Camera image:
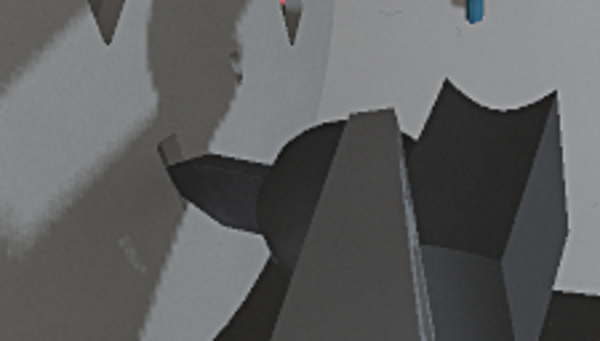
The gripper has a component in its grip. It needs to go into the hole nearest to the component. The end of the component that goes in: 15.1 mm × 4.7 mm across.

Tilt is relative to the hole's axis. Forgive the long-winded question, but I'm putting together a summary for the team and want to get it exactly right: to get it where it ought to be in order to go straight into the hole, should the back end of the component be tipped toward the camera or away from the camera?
Away
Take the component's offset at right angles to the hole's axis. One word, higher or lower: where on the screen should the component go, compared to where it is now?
higher
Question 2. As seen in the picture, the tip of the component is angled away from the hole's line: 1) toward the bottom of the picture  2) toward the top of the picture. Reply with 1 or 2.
2
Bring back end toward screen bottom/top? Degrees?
Toward screen top, 2°
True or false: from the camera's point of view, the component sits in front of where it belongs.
True
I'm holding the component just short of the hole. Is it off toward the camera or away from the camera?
It's off toward the camera.
